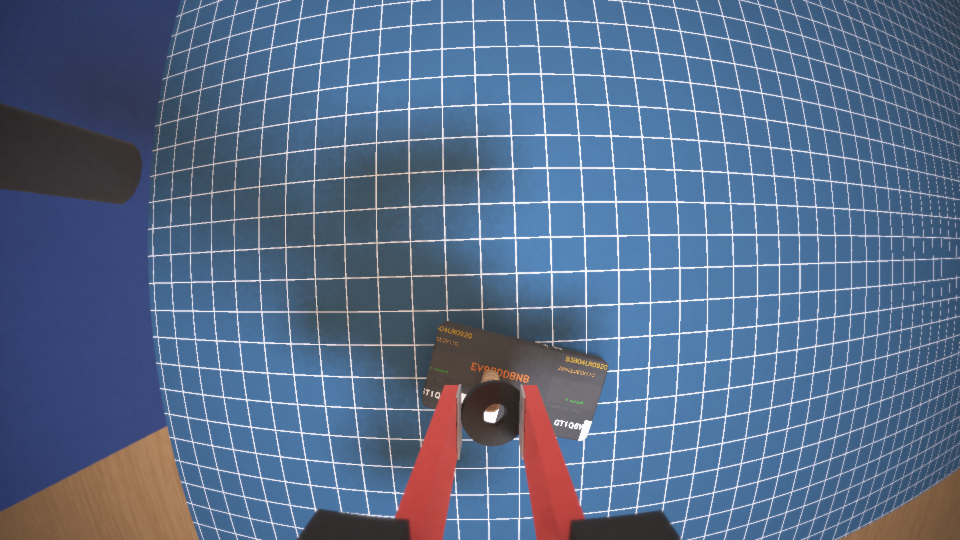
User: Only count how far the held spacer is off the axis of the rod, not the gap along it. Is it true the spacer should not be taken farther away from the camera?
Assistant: Yes
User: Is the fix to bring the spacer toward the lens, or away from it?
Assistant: Toward the lens, 1 mm.
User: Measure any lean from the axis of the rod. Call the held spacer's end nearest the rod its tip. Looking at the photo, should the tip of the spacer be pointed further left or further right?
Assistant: It should be pointed further right.
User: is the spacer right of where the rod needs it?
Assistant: yes
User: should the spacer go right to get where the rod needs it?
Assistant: no
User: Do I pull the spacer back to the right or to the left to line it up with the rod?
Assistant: left
